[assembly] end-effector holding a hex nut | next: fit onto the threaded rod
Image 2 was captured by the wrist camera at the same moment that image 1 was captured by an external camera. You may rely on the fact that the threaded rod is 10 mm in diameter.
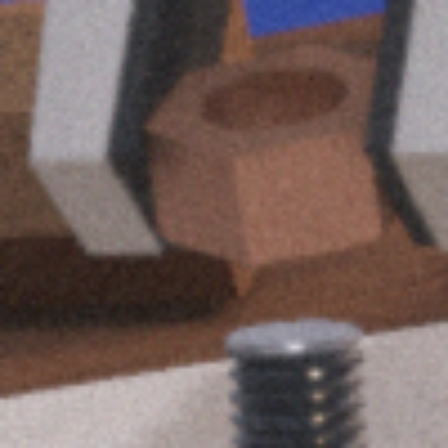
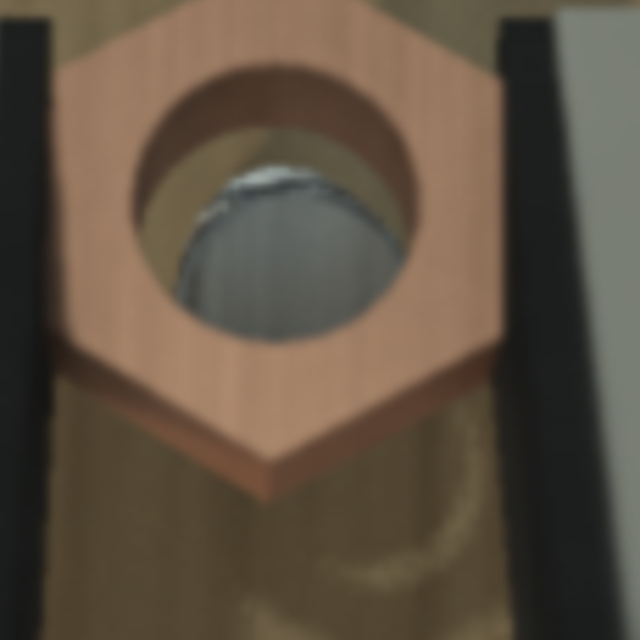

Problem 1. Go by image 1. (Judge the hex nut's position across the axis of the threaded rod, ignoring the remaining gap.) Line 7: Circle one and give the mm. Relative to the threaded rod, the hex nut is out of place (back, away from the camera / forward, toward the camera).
Forward, toward the camera, 2.7 mm
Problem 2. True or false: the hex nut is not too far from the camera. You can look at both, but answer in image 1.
True
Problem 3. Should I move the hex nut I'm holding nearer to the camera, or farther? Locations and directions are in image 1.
I should move it farther.
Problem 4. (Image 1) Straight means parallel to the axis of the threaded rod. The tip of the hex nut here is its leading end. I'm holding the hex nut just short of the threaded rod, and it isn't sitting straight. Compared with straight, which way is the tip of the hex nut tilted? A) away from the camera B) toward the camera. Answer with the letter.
A
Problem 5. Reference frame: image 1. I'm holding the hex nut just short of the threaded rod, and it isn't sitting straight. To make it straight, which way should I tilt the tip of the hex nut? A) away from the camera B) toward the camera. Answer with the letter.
B
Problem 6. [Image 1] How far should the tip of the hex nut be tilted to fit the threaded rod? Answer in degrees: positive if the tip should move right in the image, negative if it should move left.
-5.0°
